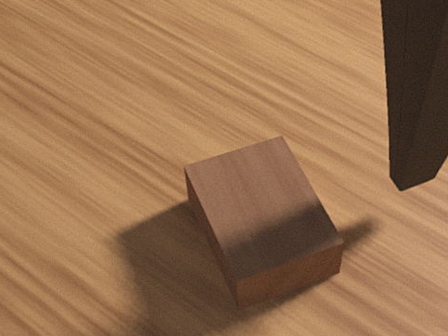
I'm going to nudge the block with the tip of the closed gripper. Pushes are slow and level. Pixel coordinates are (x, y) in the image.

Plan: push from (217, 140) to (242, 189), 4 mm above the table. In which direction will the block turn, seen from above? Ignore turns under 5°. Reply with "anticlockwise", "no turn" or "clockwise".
no turn
